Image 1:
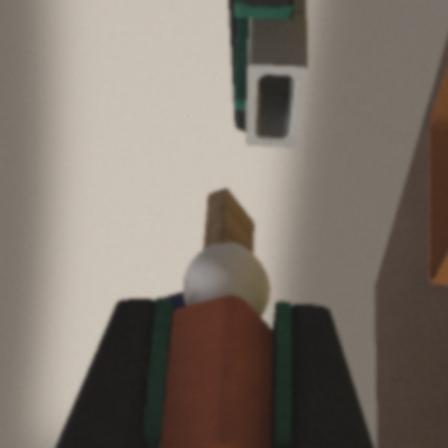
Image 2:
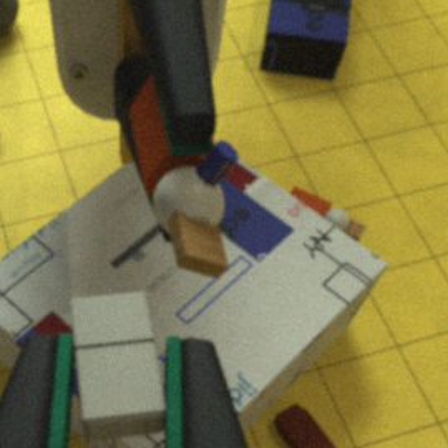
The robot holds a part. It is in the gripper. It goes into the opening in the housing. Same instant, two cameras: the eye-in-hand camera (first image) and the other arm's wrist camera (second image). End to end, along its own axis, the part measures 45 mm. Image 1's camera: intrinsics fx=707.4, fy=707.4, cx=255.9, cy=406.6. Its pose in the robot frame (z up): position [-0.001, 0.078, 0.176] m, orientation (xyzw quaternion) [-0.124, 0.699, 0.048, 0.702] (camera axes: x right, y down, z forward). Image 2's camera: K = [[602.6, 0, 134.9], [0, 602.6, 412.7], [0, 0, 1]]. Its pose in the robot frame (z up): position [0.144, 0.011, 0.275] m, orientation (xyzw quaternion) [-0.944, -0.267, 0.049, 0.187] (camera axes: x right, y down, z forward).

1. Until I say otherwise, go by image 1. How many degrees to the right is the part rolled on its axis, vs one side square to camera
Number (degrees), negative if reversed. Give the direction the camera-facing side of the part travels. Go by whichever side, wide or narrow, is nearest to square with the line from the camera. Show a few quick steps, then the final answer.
Across its leading end, its midline runs from [222, 212] to [241, 205]
Square to the camera, that would run from [220, 208] to [243, 209]
So it's rolled about 32° to the left
Answer: -32
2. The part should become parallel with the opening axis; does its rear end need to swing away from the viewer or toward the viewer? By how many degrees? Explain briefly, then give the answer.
If it were straight, the part would be seen about 49° from end-on
It's seen about 49° from end-on
Its rear end leans 49 - 49 = 0°
Answer: 0 degrees
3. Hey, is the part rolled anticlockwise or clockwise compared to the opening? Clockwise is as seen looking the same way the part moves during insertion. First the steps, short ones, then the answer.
Across its leading end, its midline runs from [222, 212] to [241, 205]
Matched to the opening, that would run from [220, 208] to [243, 209]
So it's rolled about 30° anticlockwise
Answer: anticlockwise
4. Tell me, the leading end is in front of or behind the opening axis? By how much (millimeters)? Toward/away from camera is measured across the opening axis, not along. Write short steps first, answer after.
Image 1: leading end at [231, 209], opening at [275, 109]
Image 2: leading end at [203, 267], opening at [108, 308]
Let g be the gap along the axis, d the offset away from image 1's camera, and s the offset to the right in image 1
s ≈ -6.2 mm
In image 1 it looks 15.1 mm out along the axis: 0.67 g + 0.74 d + 0.03 s = 15.1
In image 2 it looks 18.6 mm across the axis (right is positive): 1.0 d - 0.07 s = 18.6
Solving: g = 2.8 mm, d = 18.2 mm
Answer: behind, 18.2 mm
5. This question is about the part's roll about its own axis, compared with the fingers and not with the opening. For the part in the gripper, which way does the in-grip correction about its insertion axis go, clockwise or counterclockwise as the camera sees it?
clockwise
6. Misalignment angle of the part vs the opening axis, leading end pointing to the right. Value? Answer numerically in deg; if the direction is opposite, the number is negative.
1
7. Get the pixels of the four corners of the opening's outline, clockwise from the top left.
[259, 75], [295, 76], [289, 139], [256, 138]
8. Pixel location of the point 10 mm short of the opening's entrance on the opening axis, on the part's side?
[274, 162]
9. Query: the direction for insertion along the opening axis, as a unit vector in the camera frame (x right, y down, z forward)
[0.02, -0.90, 0.43]
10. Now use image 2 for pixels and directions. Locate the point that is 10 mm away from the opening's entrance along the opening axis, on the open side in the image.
[102, 267]
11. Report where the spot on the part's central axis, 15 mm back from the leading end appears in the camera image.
[189, 206]
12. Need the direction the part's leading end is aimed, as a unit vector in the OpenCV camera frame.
[0.14, 0.89, -0.43]
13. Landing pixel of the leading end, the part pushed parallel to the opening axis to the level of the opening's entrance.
[206, 278]
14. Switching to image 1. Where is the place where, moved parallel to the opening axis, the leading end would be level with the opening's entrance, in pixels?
[232, 196]
